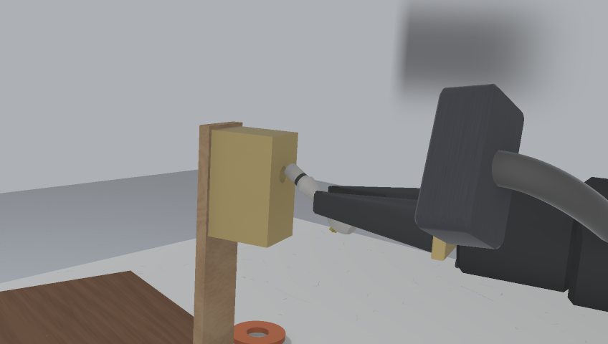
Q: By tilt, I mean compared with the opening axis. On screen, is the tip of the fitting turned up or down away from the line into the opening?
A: up

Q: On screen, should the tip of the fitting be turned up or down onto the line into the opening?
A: down

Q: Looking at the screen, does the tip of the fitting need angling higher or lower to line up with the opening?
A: Lower

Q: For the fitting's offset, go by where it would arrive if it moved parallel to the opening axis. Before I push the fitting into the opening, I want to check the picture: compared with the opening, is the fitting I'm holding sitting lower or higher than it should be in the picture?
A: higher

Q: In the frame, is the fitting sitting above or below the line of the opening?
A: Above

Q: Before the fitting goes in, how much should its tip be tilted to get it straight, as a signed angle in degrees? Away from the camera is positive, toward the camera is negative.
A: -8°
